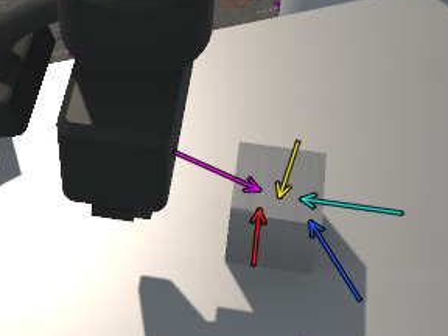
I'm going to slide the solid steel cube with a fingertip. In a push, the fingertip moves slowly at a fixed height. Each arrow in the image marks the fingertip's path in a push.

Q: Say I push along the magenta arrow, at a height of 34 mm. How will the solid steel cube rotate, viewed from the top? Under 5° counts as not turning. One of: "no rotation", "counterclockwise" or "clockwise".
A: no rotation
